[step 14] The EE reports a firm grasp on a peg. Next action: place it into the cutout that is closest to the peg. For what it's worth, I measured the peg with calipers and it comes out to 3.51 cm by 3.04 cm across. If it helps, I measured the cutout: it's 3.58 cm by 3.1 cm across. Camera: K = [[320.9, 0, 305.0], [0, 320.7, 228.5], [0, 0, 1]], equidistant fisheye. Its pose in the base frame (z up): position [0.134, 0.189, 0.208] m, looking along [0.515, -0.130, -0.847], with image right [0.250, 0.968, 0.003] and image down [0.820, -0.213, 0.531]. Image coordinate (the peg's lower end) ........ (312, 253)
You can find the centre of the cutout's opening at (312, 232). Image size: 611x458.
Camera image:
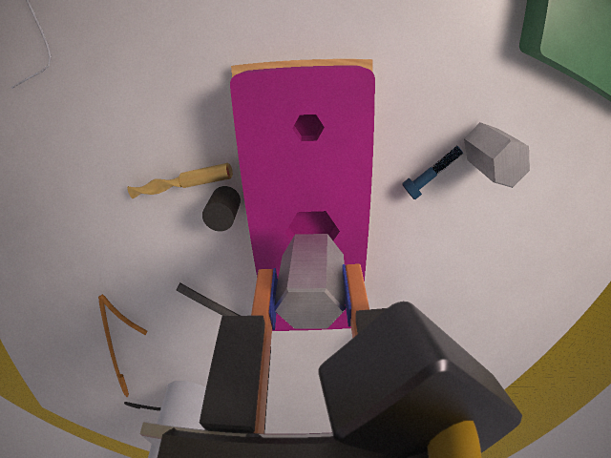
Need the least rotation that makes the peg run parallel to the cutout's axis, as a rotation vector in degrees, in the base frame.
[-5, -3, 0]

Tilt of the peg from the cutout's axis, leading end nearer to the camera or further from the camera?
nearer

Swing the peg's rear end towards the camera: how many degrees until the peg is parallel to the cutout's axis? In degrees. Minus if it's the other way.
+4

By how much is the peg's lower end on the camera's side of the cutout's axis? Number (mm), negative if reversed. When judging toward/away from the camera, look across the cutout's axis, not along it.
+3.4

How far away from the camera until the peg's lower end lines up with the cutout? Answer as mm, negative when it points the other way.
+3.4

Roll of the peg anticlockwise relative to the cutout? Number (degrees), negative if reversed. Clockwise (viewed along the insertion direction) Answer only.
+2

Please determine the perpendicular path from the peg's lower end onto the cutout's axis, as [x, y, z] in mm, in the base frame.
[3.3, -0.5, 0.0]

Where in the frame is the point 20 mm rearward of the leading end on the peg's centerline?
(311, 278)

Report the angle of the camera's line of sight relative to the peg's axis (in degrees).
41

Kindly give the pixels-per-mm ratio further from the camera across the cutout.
1.3

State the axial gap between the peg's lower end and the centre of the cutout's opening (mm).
28.0

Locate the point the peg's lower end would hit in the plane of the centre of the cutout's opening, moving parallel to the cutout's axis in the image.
(311, 228)

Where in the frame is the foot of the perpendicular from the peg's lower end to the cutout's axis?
(313, 258)

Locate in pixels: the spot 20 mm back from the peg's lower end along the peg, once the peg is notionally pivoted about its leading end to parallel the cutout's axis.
(313, 276)
